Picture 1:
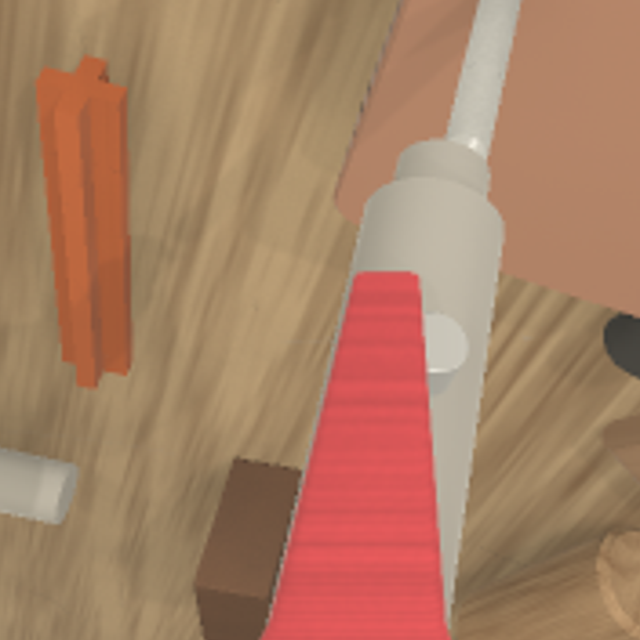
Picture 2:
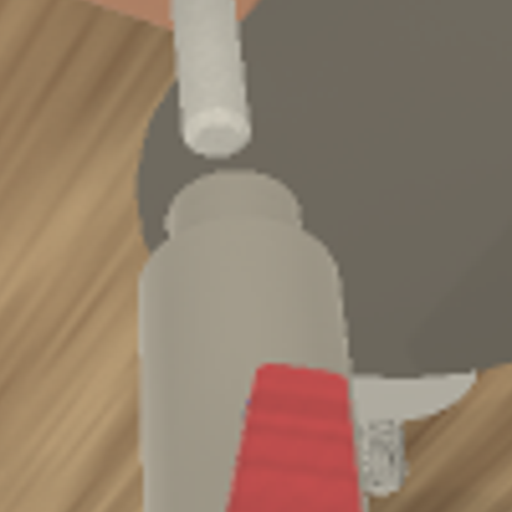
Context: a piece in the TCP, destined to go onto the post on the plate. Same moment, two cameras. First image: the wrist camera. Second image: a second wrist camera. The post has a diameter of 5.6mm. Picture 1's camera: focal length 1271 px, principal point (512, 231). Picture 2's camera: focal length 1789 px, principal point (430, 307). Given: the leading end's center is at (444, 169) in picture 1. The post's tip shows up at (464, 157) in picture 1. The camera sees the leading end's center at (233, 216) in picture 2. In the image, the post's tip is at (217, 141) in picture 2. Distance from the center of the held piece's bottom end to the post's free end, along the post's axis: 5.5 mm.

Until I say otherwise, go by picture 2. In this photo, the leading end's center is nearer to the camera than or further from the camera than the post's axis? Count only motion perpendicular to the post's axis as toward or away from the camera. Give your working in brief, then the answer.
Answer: Picture 2: leading end at (233, 216), post at (217, 141)
Picture 1: leading end at (444, 169), post at (464, 157)
Let g be the gap along the axis, d the offset away from picture 2's camera, and s the offset to the right in picture 2
s ≈ 0.7 mm
In picture 2 it looks 6.4 mm out along the axis: 0.7 g + 0.72 d = 6.4
In picture 1 it looks 1.9 mm out along the axis: 0.72 g - 0.64 d + 0.27 s = 1.9
Solving: g = 5.5 mm, d = 3.5 mm
Final answer: further
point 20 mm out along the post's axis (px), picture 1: (435, 283)
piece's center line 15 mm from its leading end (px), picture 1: (425, 270)
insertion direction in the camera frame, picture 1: [0.14, -0.74, 0.65]
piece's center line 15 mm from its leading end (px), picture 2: (244, 351)
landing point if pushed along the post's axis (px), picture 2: (228, 170)
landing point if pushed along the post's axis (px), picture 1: (452, 137)
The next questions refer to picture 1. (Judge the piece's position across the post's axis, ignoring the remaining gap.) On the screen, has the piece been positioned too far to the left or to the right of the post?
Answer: It has been positioned too far to the left.
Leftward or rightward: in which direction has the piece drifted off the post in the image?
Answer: Leftward
